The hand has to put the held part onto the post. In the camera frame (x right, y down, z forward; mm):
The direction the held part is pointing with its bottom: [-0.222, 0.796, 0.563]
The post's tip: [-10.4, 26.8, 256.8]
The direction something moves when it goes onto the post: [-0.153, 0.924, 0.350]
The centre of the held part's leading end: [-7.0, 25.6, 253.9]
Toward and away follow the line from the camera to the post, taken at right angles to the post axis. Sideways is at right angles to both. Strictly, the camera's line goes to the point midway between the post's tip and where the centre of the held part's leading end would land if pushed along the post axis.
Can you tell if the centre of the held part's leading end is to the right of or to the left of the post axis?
right

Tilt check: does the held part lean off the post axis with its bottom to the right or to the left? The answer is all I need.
left

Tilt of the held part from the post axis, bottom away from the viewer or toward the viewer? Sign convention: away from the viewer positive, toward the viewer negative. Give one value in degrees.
14

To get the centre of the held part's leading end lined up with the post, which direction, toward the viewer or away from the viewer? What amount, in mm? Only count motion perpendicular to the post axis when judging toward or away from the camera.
away, 2 mm
